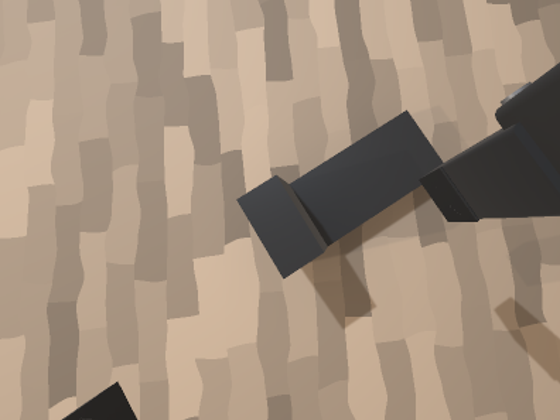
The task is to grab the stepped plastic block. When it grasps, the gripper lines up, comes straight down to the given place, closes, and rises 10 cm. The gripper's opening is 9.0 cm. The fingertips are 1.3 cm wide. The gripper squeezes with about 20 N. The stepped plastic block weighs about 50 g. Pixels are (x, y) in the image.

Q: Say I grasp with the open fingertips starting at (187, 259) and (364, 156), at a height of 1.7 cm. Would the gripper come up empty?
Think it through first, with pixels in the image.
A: Way in: clear.
The fingers overlap it by 3.3 cm from their tips.
Width at the pads: 1.6 cm
Once gripped, the pads press on it head-on.
Weight: about 50 g
Center of mass: (330, 200), 2.4 cm horizontally from the middle of where it's gripped
The pads can hold that.
Answer: No
